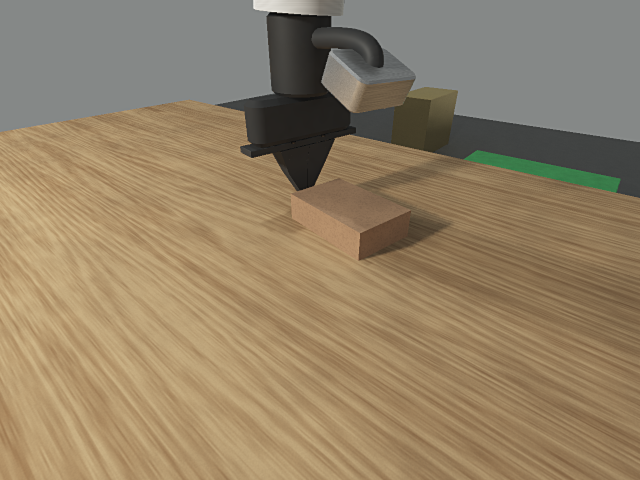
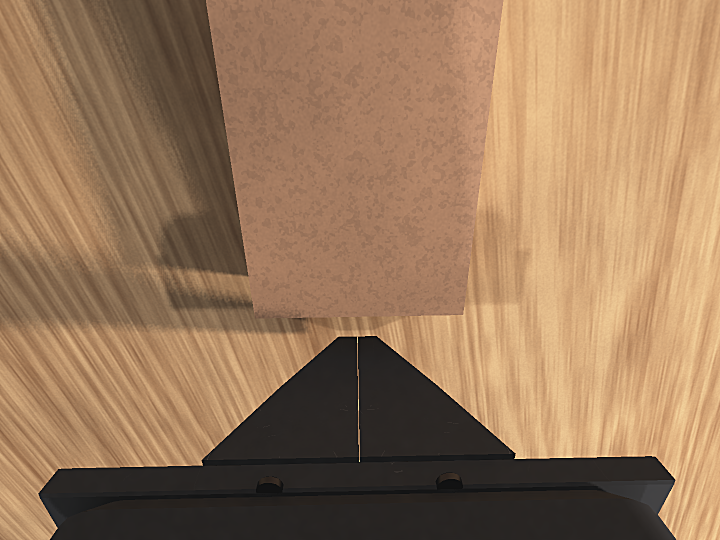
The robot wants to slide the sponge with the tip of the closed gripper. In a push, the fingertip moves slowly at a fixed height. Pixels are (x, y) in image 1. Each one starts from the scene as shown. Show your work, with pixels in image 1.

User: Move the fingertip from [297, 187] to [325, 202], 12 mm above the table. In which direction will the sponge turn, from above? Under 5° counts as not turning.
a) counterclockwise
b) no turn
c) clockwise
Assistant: Center of mass: [347, 214]
Looking along the push, its line passes 1 mm left of the center of mass.
That leaves almost no lever to turn it.
Answer: b

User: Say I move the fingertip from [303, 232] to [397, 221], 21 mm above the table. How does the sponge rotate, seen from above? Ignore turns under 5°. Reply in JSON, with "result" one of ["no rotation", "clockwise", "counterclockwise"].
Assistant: Center of mass: [347, 214]
Looking along the push, its line passes 37 mm right of the center of mass.
Pushing on the right turns it counterclockwise.
Answer: {"result": "counterclockwise"}
